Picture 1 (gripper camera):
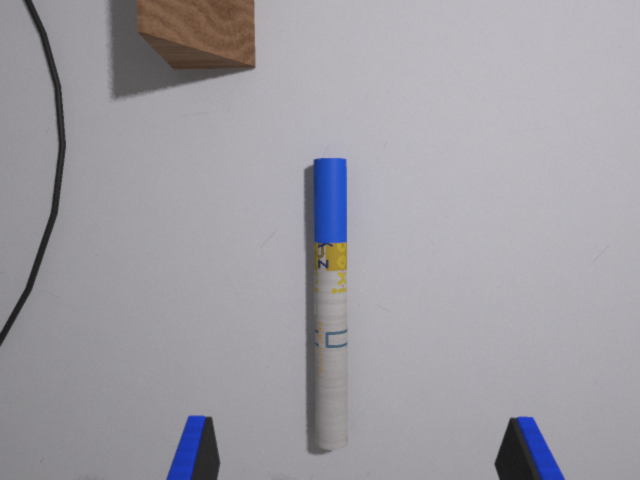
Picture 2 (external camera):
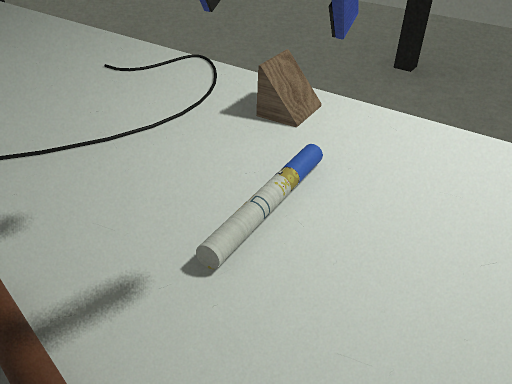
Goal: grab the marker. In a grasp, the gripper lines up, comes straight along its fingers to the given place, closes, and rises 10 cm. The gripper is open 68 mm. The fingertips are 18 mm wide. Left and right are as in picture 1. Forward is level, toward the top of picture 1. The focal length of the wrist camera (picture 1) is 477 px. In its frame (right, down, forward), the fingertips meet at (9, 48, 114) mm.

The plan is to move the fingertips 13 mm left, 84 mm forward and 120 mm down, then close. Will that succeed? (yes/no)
yes

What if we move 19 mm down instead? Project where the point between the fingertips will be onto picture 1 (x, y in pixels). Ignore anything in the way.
(353, 408)

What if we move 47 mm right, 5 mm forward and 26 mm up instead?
(622, 478)

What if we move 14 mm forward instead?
(359, 384)
